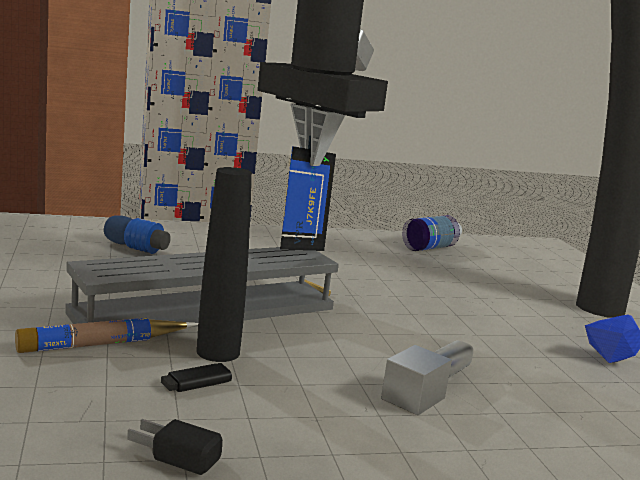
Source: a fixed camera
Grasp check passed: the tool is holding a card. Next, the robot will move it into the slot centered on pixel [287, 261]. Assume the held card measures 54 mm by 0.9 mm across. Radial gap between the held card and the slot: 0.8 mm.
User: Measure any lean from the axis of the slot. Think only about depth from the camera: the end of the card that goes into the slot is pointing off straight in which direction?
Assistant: Toward the camera
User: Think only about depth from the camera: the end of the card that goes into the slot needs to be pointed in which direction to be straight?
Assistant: Away from the camera
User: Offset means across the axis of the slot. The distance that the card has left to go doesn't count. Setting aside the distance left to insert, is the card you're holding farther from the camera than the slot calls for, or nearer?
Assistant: Farther
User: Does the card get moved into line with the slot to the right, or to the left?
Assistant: left
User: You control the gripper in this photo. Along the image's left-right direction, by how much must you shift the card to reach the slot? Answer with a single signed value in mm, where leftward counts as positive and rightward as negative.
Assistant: +12 mm
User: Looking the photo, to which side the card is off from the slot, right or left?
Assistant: Right
